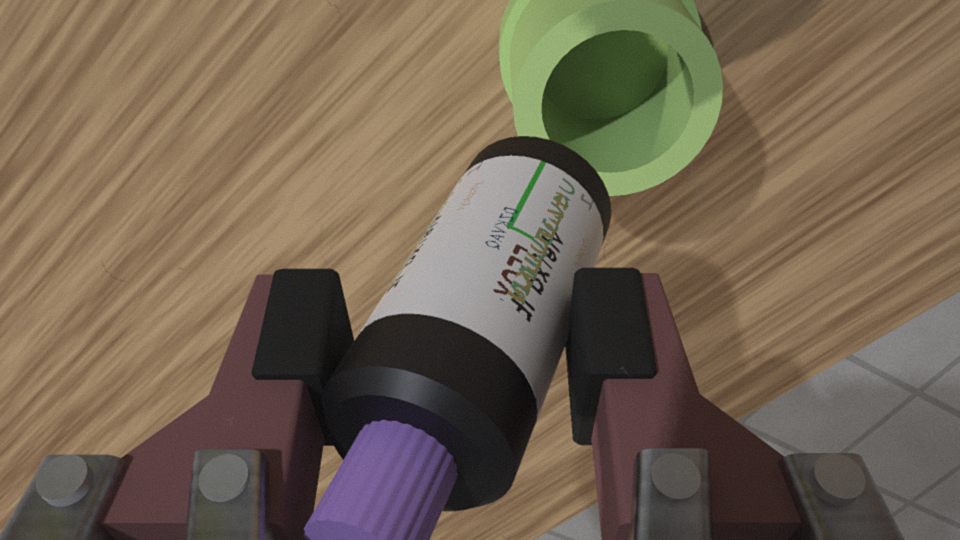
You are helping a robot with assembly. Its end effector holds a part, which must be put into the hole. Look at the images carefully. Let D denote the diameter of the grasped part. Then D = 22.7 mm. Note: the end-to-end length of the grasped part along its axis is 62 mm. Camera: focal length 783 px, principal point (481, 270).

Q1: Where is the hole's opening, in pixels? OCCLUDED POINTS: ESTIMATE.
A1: (617, 105)

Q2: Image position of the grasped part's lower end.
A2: (539, 195)

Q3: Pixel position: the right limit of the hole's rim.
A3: (693, 86)

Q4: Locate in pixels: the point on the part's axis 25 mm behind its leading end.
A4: (485, 303)

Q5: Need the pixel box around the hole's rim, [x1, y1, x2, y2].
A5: [541, 30, 693, 172]

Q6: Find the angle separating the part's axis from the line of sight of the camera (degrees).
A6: 38

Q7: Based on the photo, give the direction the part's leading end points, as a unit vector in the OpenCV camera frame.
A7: [0.33, -0.62, 0.71]

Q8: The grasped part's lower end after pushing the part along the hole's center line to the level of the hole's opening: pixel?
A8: (531, 126)

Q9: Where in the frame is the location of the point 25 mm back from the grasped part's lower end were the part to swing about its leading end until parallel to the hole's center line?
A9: (551, 295)

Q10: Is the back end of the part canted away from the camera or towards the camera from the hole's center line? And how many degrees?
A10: 1° away

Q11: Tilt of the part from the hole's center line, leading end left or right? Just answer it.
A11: right
